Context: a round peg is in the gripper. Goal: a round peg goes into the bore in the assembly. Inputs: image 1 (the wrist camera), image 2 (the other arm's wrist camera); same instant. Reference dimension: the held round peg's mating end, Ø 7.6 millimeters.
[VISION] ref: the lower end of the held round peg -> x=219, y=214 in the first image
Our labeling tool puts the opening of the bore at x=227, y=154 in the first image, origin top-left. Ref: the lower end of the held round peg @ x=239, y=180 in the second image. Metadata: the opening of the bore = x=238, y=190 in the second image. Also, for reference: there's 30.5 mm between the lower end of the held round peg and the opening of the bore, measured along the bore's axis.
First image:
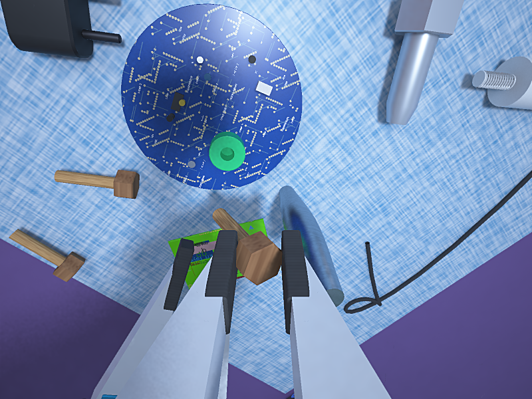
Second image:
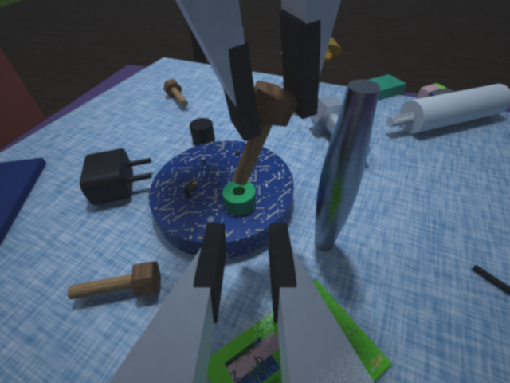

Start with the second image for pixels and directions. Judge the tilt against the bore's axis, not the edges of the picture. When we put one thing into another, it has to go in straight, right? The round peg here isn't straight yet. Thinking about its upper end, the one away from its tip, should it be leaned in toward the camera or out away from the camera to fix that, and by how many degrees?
In toward the camera, 7 degrees.
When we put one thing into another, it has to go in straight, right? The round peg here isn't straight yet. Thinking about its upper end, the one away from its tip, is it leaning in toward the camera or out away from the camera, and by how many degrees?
Out away from the camera, 7 degrees.
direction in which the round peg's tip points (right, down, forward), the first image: [-0.52, -0.39, 0.76]
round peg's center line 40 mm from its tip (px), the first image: x=257, y=256
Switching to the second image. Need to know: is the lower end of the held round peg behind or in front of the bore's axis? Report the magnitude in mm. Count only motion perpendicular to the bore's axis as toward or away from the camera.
in front, 23.1 mm
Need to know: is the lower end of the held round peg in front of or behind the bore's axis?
in front
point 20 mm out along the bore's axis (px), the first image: x=227, y=166
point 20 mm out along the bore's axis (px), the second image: x=236, y=166
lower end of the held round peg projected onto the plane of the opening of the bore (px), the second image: x=243, y=219
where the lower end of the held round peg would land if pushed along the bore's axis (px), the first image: x=220, y=190
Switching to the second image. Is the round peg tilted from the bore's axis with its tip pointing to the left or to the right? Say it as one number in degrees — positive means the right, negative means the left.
-24
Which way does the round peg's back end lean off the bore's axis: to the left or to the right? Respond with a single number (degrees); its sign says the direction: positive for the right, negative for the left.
24
